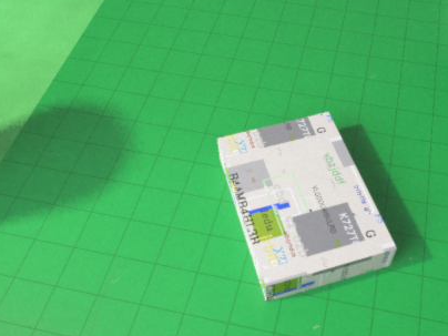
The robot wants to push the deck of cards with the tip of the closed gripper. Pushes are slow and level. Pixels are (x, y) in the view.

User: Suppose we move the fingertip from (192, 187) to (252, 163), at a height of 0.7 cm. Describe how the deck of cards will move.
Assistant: It slides, and turns clockwise by about 20° (seen from above).
